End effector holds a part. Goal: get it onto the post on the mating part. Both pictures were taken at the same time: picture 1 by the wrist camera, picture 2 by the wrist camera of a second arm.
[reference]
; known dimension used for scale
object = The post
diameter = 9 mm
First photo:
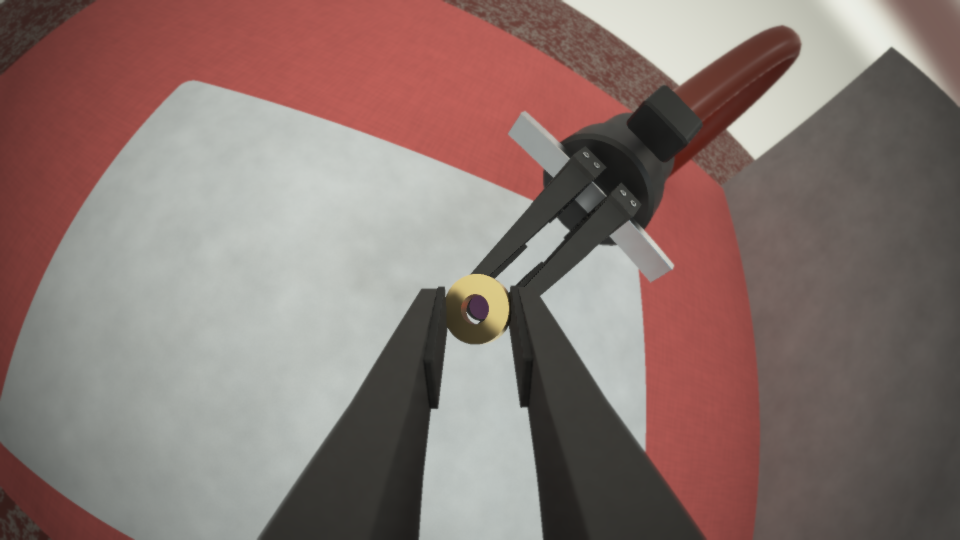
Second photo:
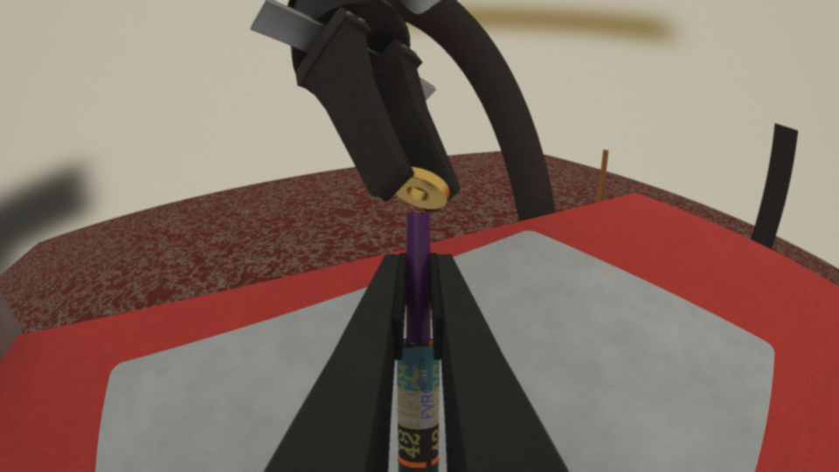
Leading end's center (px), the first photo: (479,309)
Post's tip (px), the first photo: (482,306)
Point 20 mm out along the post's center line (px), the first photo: (483,307)
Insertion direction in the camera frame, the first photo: [0.00, 0.08, 1.00]
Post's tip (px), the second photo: (418,214)
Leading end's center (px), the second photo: (418,193)
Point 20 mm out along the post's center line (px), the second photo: (418,164)
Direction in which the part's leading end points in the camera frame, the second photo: [-0.32, 0.88, -0.35]
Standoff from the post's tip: 8 mm
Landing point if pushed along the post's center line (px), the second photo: (418,215)
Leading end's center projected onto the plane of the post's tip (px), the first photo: (479,309)
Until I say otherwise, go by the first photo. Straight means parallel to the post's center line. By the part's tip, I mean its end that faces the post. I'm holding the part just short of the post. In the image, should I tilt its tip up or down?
Up
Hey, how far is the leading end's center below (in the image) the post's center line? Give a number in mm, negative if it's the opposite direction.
1
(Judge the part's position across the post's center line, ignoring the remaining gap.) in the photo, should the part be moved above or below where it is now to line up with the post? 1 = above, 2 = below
1
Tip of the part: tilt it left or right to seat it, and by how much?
Left by 22.1°
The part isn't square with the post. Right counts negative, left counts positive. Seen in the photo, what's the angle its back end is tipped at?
22.1°
